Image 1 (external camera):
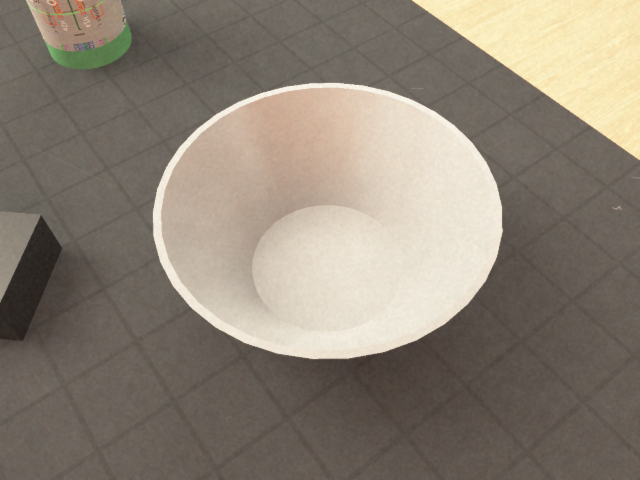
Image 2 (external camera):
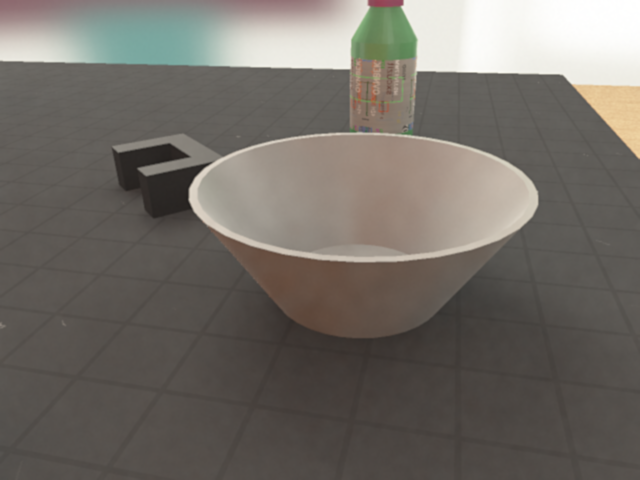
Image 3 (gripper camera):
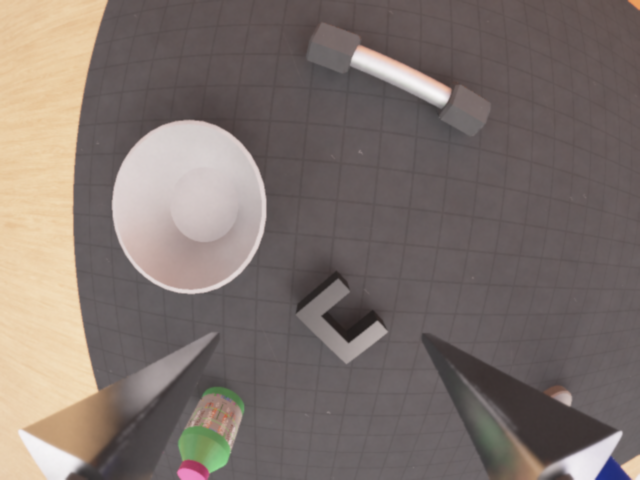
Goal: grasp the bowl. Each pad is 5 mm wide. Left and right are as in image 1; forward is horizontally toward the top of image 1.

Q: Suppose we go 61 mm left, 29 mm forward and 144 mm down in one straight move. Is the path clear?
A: Yes.
